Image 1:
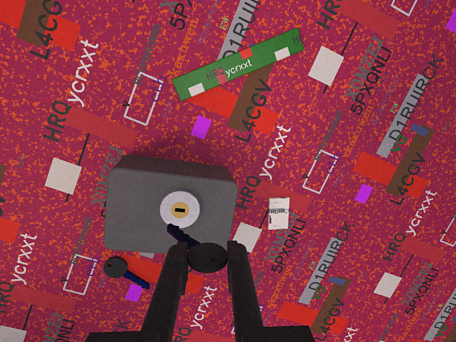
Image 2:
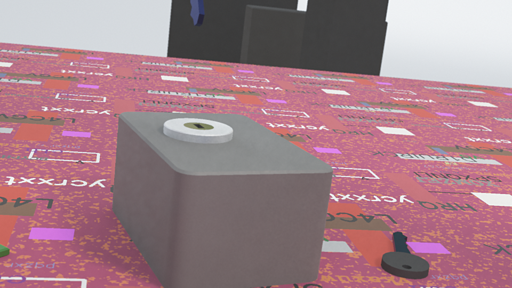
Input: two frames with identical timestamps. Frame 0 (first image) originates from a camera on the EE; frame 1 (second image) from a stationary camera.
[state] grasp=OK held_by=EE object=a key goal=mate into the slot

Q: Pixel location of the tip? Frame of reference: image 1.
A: (169, 225)
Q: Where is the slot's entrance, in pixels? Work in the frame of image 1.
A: (180, 210)
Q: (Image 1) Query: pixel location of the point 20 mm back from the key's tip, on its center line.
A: (188, 241)
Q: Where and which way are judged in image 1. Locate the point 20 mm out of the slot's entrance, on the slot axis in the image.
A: (179, 221)
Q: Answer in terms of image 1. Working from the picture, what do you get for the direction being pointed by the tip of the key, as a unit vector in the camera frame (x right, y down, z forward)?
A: [-0.64, -0.30, 0.71]
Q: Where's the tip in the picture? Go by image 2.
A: (198, 24)
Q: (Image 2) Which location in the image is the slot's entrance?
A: (198, 126)
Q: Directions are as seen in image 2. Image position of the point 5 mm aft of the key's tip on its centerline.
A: (197, 13)
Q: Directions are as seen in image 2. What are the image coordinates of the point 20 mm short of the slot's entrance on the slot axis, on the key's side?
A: (203, 78)
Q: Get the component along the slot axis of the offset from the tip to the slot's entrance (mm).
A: 42.3
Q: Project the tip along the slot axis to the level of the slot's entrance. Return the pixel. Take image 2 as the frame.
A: (188, 129)
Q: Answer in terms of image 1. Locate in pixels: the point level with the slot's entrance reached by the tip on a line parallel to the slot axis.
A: (172, 200)
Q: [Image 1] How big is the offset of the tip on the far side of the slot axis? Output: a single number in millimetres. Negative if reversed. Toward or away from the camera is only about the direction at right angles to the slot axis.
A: -7.2
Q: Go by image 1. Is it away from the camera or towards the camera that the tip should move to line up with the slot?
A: away
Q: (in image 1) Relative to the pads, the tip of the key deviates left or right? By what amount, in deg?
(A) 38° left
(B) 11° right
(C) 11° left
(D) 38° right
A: A
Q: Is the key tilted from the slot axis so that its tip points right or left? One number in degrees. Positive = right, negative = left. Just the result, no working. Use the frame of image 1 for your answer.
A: -33
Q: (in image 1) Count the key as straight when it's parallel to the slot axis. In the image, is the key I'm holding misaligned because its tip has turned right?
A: No
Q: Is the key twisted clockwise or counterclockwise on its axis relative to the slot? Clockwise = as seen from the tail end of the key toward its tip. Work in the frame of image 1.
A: counterclockwise
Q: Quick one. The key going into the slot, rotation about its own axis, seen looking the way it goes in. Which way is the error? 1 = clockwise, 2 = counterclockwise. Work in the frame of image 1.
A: 2
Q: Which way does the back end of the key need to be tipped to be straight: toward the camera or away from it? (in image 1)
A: The back end needs to be tipped toward the camera.
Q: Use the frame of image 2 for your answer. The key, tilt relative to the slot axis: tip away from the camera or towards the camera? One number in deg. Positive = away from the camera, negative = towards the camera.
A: -31
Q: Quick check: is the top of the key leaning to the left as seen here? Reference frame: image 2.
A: Yes.
